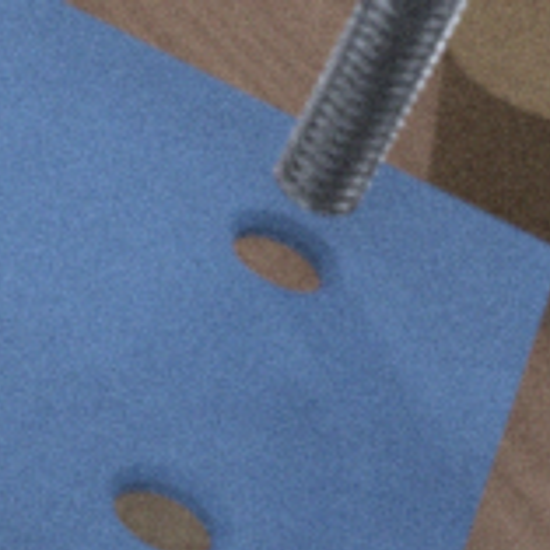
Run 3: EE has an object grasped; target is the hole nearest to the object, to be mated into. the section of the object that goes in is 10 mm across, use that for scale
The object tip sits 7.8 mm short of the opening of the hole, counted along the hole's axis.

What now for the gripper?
Move the object 1 mm towards the camera. Then slide it straight in.
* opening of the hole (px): (283, 251)
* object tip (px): (314, 189)
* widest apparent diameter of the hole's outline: 101 px
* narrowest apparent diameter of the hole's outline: 55 px
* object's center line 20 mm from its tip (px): (392, 40)
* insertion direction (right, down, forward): [-0.36, 0.65, 0.67]
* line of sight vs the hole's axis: 57.1°
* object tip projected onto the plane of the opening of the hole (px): (285, 245)
